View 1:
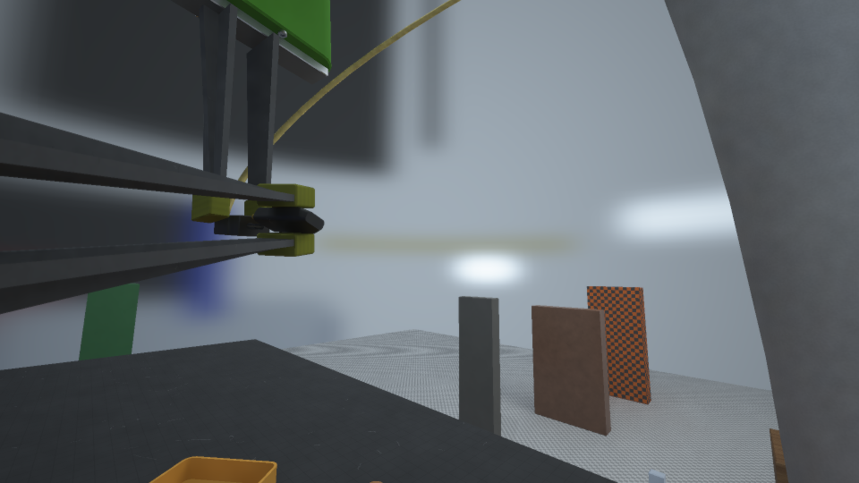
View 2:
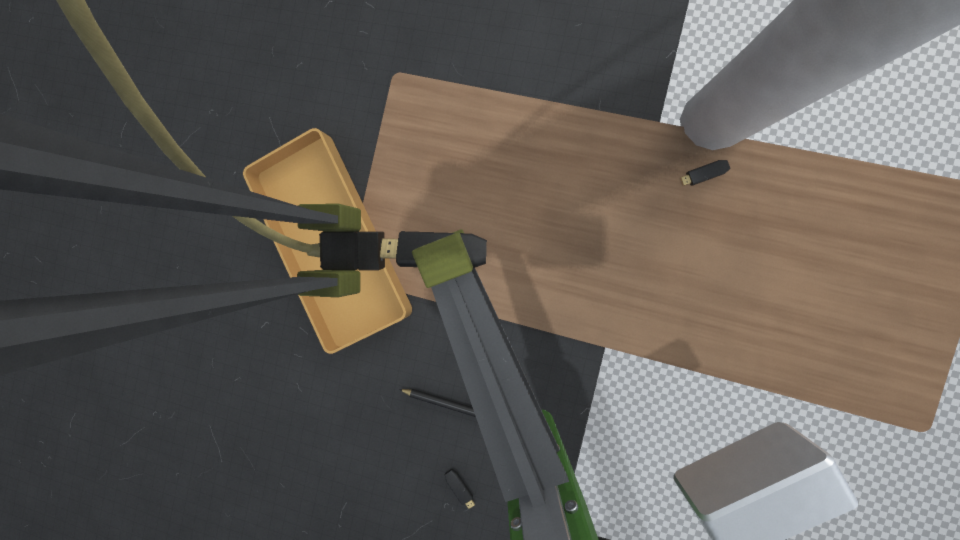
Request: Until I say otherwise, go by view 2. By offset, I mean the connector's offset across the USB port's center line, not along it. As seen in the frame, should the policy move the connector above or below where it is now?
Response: Below
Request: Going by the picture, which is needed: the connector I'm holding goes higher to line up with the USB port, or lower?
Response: lower
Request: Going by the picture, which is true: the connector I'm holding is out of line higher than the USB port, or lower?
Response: higher
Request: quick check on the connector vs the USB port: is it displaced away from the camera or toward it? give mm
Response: toward the camera, 3 mm
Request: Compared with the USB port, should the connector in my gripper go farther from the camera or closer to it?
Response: It should go farther from the camera.
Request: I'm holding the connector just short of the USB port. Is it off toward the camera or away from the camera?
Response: It's off toward the camera.
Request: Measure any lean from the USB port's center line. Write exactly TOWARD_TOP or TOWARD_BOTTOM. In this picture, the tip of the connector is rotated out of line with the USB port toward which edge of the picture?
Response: TOWARD_TOP
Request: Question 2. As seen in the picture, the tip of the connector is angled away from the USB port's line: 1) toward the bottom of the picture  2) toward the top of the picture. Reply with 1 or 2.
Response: 2
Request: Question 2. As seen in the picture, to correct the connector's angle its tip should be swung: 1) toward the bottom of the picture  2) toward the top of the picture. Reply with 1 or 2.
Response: 1
